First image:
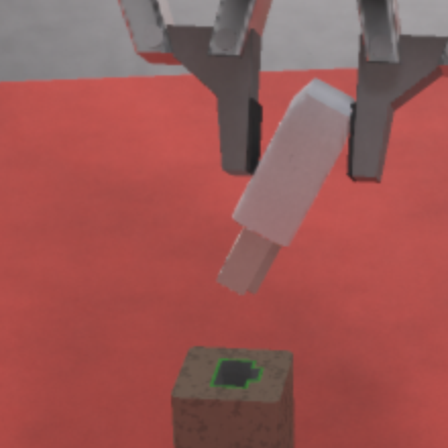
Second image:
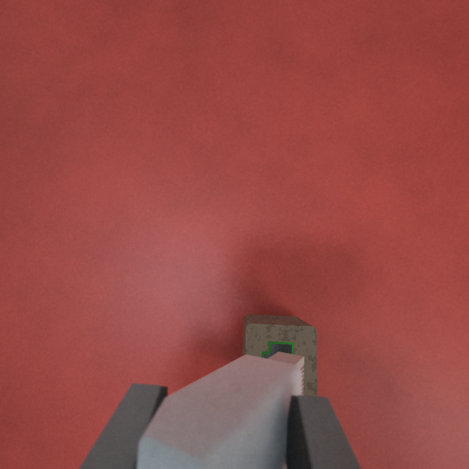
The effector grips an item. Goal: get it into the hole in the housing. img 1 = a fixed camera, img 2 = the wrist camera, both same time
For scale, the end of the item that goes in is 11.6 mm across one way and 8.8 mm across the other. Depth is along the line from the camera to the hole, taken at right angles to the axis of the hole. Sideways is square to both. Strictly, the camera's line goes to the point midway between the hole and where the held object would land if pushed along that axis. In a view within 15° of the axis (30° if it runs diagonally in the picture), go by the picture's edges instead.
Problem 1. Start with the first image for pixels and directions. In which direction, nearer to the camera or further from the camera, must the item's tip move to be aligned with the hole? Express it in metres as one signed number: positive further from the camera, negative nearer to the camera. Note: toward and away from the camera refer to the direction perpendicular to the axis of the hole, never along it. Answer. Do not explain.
0.003
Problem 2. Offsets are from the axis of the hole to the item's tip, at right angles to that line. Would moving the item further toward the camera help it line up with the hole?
No
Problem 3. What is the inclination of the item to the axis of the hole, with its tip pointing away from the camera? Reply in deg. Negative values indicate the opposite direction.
4
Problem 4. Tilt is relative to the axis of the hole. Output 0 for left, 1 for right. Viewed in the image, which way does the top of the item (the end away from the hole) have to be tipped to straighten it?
0
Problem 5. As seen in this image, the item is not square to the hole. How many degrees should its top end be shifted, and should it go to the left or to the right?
27 degrees, to the left
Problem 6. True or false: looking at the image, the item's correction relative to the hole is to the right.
False
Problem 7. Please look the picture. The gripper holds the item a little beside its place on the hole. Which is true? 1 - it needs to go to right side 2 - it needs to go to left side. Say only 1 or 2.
2
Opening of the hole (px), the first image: [233, 373]
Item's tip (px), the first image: [234, 278]
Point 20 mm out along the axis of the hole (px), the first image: [230, 291]
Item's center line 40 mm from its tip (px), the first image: [318, 122]
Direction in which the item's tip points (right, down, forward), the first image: [-0.46, 0.77, 0.45]
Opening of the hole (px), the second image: [280, 363]
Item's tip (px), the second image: [290, 377]
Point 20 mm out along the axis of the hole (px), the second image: [292, 384]
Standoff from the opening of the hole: 0.024 m
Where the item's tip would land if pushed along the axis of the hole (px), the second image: [276, 353]
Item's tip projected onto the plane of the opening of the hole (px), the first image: [237, 380]
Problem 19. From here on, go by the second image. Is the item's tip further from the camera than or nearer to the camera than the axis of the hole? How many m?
Nearer, 0.003 m
